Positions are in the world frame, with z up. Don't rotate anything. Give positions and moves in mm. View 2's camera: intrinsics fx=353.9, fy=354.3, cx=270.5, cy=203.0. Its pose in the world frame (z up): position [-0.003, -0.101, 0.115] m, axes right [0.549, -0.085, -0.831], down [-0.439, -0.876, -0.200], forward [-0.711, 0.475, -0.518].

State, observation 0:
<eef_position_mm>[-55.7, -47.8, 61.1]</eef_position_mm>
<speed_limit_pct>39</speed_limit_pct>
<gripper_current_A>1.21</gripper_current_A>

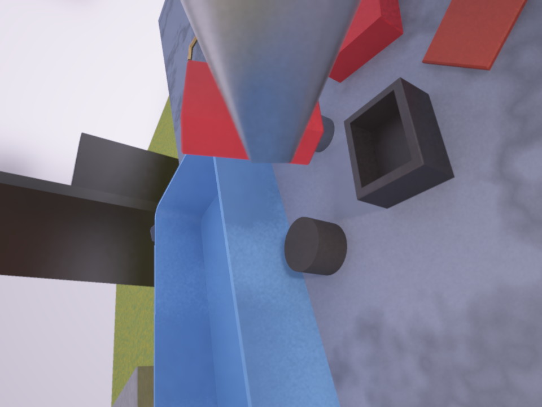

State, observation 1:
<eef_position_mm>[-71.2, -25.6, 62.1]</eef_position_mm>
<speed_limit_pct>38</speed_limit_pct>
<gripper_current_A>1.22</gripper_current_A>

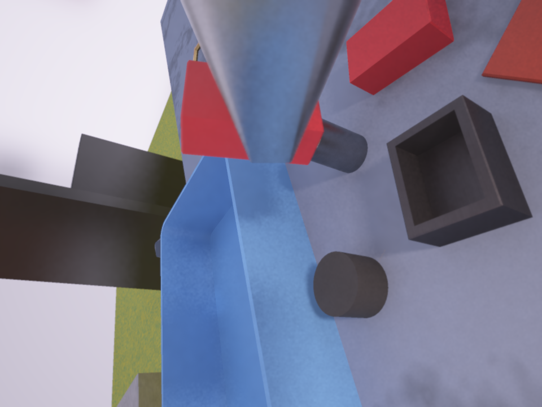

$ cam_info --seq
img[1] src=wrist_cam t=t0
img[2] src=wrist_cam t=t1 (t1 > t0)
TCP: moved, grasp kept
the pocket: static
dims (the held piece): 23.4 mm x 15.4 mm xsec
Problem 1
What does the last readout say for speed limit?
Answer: 38%
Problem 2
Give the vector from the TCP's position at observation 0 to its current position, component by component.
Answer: [-15.5, 22.2, 1.0]
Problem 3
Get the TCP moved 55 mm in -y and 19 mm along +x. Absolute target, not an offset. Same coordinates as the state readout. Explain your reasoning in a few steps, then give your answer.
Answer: Now at [-71.2, -25.6, 62.1]
Move by [19.0, -55.0, 0.0]
x: -71.2 + 19.0 = -52.2
y: -25.6 - 55.0 = -80.6
z: 62.1 + 0.0 = 62.1
Answer: [-52.2, -80.6, 62.1]
